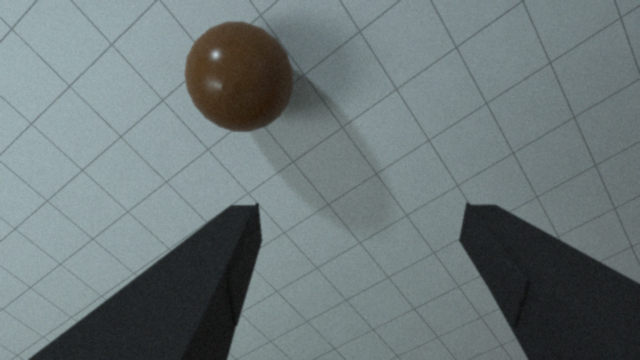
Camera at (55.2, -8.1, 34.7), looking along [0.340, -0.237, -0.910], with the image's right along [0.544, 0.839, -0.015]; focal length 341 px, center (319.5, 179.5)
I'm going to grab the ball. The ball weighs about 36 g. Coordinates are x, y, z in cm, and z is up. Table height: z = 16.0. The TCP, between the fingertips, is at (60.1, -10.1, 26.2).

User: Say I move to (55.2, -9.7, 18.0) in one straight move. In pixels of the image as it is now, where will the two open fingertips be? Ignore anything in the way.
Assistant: (232, 46) and (360, 44)

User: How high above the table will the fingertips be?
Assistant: 2.0 cm

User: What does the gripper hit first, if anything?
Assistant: The ball
